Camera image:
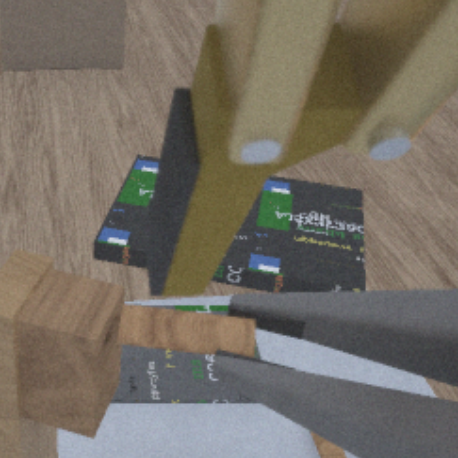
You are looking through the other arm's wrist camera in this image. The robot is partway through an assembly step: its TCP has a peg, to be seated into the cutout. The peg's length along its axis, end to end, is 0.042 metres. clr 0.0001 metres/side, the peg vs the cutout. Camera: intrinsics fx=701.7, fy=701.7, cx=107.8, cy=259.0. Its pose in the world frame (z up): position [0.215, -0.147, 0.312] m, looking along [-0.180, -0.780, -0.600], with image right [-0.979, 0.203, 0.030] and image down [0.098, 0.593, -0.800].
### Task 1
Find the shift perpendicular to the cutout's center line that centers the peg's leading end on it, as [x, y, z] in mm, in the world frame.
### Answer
[-1.9, -3.2, -7.5]
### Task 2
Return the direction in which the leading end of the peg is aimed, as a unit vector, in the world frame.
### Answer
[0.94, -0.34, 0.01]
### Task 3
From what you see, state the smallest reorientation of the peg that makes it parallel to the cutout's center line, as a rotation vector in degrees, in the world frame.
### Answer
[0, 0, -11]
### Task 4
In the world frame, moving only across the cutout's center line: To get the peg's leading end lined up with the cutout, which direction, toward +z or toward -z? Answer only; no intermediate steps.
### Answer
-z
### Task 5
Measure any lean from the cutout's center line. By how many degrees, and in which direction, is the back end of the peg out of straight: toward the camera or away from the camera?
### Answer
8°, away from the camera
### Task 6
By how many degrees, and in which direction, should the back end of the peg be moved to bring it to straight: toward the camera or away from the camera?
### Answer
8°, toward the camera
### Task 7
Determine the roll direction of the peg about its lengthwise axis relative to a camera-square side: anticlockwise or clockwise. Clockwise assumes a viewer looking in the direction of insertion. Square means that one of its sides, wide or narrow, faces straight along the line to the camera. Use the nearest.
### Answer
Clockwise
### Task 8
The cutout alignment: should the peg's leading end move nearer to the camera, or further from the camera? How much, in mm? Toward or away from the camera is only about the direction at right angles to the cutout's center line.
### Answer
Hard to tell from this view: probably between 4.0 mm further and 16.0 mm further. A closer look or another angle would help.
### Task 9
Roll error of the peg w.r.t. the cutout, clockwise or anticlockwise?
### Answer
Anticlockwise
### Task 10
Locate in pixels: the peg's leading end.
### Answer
(120, 323)
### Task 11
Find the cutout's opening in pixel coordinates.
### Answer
(111, 330)
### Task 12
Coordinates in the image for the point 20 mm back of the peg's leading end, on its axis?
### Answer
(183, 331)
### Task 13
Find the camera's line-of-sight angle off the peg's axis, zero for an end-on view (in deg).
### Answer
86
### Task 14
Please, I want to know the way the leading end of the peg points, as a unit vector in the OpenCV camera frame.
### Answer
[-0.99, -0.11, 0.09]
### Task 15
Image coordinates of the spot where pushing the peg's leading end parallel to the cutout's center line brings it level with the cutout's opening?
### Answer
(108, 320)
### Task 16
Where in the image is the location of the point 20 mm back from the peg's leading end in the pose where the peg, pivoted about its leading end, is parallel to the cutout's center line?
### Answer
(181, 338)
